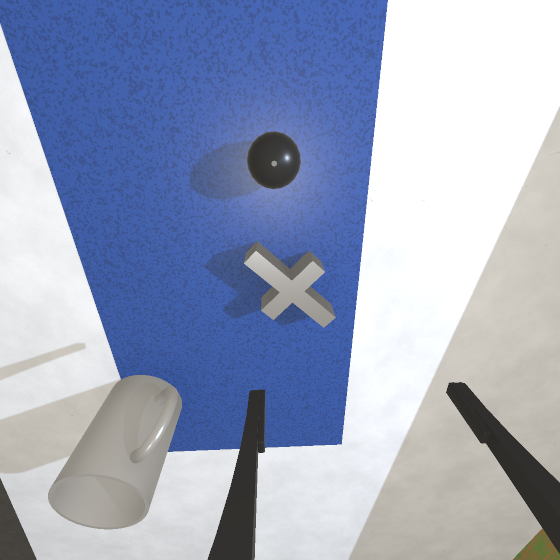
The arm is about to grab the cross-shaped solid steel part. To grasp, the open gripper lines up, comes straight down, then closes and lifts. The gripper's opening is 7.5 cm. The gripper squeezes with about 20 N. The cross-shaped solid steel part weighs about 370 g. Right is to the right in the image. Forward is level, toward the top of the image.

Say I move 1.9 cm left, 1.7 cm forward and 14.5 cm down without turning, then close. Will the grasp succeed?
No.

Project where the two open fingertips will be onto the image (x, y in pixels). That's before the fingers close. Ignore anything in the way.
[244, 240] and [335, 238]

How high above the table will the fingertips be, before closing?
0.6 cm
